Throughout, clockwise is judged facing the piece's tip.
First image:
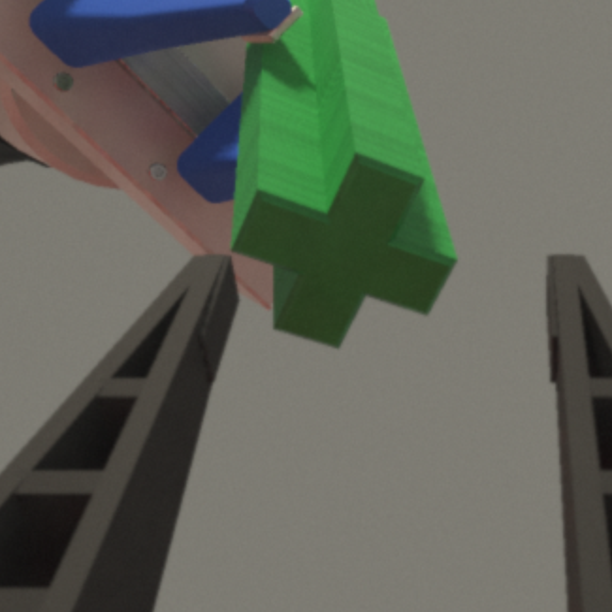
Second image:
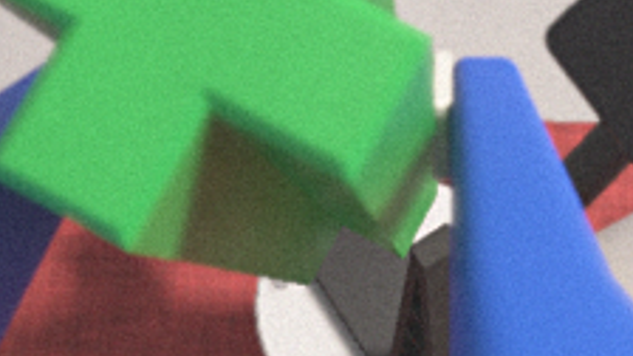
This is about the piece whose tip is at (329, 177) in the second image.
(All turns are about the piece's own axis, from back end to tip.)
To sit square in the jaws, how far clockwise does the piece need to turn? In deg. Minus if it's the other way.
28
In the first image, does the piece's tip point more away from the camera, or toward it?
Toward
